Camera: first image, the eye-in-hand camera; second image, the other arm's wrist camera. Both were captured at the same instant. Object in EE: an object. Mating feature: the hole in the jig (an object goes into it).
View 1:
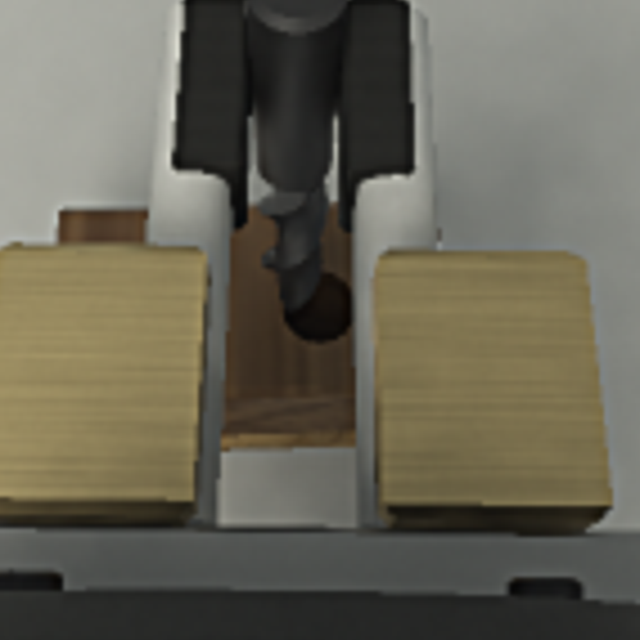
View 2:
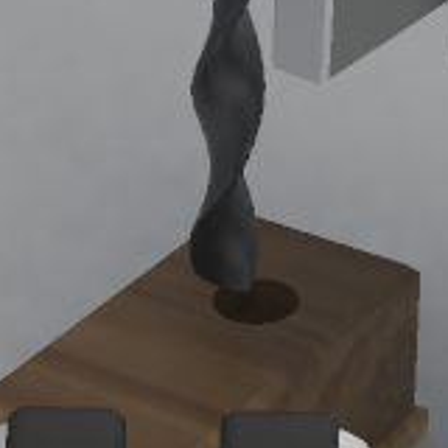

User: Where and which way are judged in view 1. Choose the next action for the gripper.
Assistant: Tilt the object's tail end 3° away from the camera, pivoting on its bottom. Shift the object 5 mm right and 2 mm towards the camera. Then guide it straight in.
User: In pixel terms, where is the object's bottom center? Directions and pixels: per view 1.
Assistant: [291, 282]
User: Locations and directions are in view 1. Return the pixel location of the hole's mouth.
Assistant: [318, 306]
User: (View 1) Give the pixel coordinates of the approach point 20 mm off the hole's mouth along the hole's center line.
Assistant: [324, 262]
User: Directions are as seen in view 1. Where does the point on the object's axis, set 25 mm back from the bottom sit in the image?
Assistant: [292, 230]
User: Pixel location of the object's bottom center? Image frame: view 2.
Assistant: [222, 277]
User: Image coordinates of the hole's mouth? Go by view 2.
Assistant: [255, 300]
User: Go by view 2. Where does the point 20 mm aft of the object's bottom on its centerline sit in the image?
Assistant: [226, 145]
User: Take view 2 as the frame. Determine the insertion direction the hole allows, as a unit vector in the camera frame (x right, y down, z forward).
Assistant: [0.02, 0.83, 0.55]
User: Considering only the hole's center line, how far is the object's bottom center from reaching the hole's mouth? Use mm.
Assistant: 5 mm
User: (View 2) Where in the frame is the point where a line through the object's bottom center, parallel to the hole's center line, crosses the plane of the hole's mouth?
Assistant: [223, 310]
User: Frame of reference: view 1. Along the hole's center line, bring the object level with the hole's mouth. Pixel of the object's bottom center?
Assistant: [290, 292]
